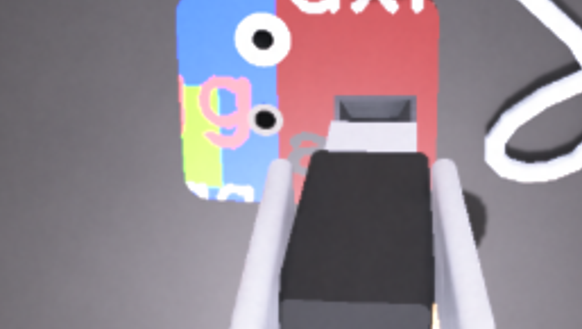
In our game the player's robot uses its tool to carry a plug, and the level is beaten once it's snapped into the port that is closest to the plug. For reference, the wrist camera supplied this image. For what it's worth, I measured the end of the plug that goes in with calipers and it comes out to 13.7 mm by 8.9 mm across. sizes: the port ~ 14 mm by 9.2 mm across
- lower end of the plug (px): (373, 145)
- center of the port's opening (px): (375, 121)
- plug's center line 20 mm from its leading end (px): (367, 207)
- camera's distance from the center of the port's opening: 15.9 cm
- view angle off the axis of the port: 23°
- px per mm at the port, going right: 5.1
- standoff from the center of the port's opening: 26.6 mm
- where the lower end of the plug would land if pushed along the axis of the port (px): (371, 90)
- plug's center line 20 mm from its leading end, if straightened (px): (375, 202)
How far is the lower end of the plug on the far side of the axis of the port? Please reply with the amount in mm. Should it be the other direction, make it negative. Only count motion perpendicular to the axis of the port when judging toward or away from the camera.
-6.7
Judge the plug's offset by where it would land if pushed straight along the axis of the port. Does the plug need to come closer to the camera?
No.
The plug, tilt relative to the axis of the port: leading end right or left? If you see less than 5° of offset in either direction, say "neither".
neither
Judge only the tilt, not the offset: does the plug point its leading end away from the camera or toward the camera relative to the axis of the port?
toward
